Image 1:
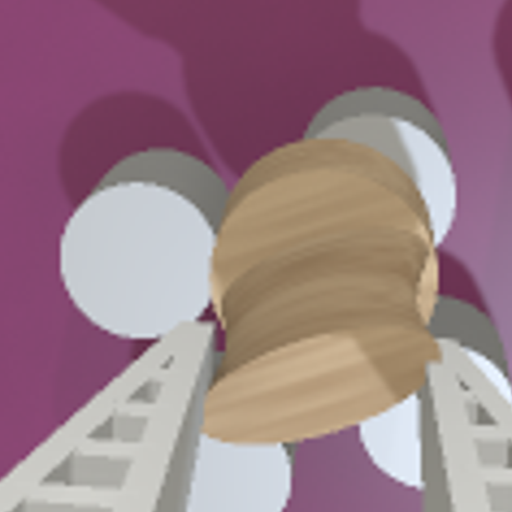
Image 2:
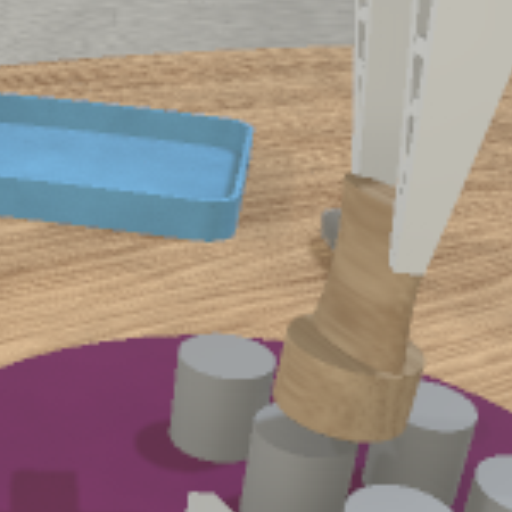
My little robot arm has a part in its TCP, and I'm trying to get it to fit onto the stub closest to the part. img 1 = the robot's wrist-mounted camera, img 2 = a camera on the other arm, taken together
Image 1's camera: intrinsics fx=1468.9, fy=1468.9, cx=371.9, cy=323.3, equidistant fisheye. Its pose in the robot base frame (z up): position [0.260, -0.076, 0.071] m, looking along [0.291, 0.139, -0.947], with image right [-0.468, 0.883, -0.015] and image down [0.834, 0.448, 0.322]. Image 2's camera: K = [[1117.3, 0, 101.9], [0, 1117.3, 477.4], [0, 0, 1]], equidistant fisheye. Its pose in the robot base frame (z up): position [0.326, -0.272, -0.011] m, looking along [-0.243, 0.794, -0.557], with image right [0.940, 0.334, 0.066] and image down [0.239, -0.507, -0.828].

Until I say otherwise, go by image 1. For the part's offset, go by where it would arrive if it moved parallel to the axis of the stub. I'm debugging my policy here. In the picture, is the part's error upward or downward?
Downward

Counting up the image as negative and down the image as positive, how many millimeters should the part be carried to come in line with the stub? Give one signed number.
-4 mm

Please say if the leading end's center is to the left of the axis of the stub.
Yes

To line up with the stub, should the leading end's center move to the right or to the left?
Right

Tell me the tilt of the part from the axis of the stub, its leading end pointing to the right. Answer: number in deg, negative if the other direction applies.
-1

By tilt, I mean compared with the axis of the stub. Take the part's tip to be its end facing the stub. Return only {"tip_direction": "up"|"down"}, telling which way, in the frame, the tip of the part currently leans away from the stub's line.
{"tip_direction": "up"}

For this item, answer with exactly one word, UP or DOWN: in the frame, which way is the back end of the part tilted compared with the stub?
DOWN
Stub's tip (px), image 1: [372, 196]
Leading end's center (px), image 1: [326, 240]
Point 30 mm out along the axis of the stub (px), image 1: [368, 253]
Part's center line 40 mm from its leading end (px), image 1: [318, 356]
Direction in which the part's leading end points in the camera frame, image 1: [-0.01, -0.39, 0.92]
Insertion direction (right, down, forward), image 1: [0.01, -0.32, 0.95]
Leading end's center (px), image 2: [340, 407]
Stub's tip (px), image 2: [307, 428]
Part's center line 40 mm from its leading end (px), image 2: [383, 235]
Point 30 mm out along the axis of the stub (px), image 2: [329, 307]
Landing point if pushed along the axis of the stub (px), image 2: [332, 443]
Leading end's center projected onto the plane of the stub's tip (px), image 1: [329, 223]

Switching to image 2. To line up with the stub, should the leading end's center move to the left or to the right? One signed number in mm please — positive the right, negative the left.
-6

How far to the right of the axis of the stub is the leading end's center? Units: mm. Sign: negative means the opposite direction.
6
